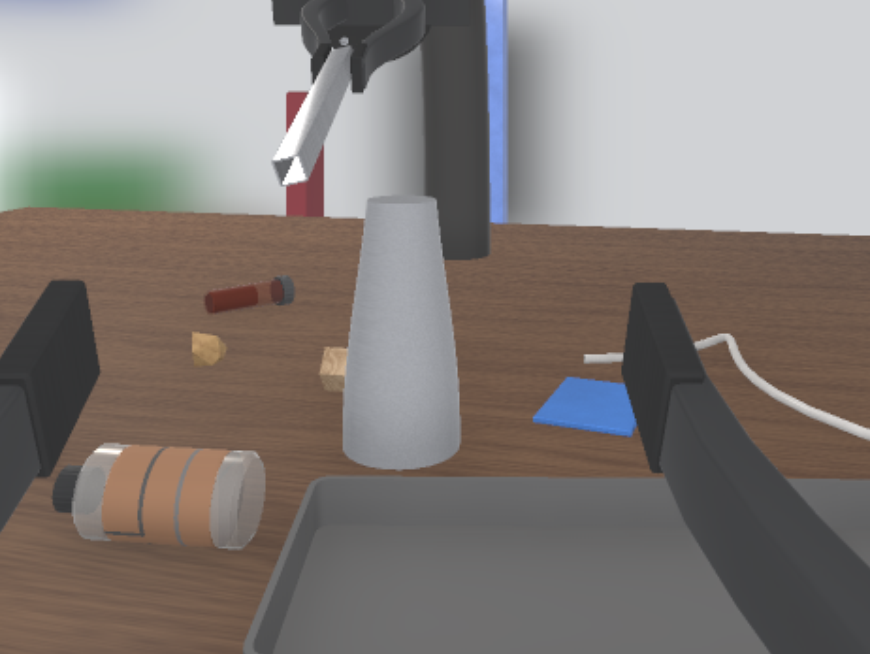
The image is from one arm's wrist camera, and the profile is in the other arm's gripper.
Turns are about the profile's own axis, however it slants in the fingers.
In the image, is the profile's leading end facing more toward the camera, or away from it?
Toward

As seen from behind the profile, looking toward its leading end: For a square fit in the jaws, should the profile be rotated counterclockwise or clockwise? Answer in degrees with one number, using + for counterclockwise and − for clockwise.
14.4

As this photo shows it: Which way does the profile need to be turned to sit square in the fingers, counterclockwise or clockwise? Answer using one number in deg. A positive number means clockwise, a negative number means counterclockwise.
14.4

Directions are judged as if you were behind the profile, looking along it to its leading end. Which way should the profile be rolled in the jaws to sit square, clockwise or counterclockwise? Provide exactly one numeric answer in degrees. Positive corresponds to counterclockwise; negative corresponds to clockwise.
14.4
